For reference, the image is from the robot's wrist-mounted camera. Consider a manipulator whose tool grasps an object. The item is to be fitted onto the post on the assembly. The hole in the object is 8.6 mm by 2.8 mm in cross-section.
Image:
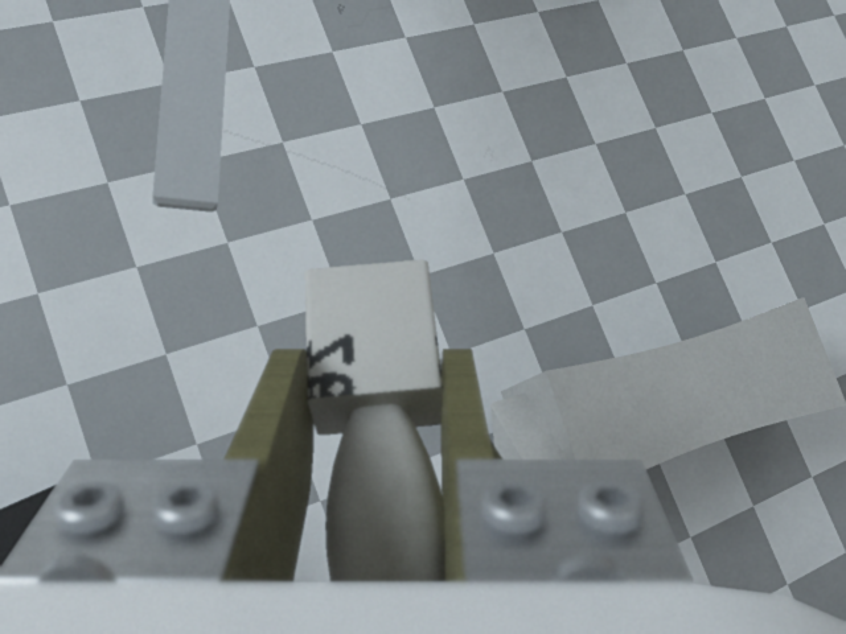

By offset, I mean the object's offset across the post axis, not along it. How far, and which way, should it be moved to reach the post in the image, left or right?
25 mm left
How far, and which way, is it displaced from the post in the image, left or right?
25 mm right
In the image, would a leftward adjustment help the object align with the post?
Yes
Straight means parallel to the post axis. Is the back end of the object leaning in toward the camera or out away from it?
toward
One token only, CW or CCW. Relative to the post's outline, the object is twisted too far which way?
CCW
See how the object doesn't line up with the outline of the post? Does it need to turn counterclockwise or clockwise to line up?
clockwise
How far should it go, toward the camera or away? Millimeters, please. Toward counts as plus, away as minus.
+3 mm
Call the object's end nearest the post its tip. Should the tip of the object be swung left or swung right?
It should be swung right.
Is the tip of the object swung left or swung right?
It's swung left.
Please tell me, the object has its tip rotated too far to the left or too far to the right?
Too far to the left.
